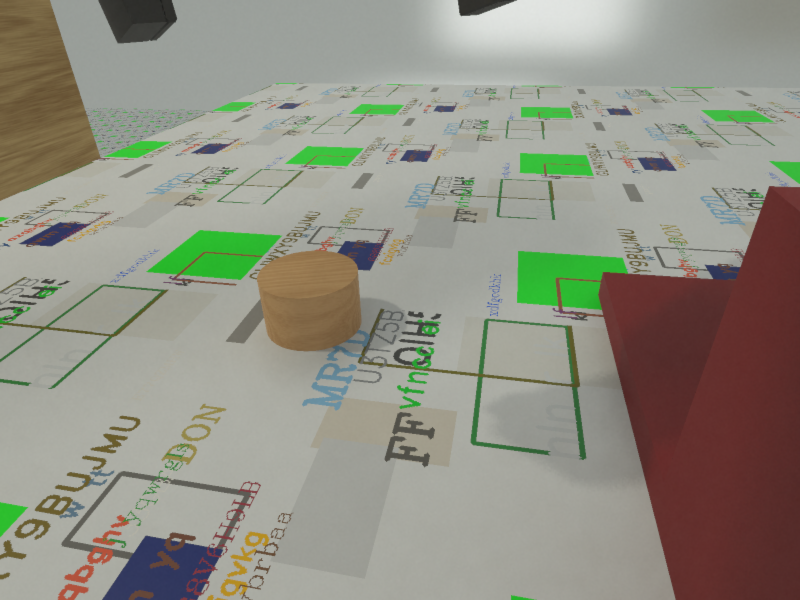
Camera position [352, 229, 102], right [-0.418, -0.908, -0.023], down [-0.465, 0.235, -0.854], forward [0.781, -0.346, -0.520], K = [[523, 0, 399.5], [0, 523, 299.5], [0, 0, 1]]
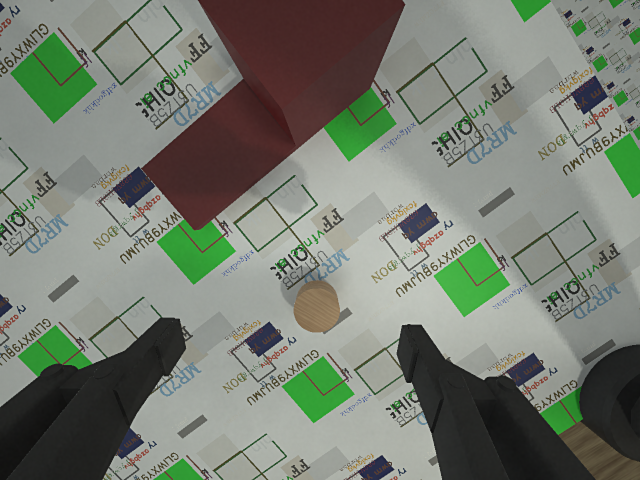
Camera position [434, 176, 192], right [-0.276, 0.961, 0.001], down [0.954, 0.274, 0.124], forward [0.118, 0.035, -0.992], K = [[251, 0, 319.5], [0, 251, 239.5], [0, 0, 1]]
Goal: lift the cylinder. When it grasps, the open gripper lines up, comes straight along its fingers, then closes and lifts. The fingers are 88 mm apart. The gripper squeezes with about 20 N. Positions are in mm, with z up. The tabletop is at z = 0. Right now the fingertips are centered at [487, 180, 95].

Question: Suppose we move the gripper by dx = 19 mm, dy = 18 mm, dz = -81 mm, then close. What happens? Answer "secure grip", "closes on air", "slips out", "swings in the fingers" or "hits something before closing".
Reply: secure grip

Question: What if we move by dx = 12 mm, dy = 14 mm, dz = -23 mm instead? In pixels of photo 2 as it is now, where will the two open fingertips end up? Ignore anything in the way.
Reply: [230, 340] and [403, 344]

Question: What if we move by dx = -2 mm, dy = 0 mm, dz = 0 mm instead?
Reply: [184, 329] and [400, 335]

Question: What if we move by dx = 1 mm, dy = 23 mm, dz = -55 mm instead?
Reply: [266, 301] and [405, 305]

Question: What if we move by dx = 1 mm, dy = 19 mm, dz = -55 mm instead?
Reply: [259, 299] and [399, 303]

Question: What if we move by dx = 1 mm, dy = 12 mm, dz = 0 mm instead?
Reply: [211, 343] and [425, 348]

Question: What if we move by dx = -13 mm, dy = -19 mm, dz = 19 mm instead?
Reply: [102, 311] and [374, 319]

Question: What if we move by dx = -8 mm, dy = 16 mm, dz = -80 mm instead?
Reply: [267, 274] and [388, 278]

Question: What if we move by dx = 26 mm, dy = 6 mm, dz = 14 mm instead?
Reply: [162, 422] and [403, 428]
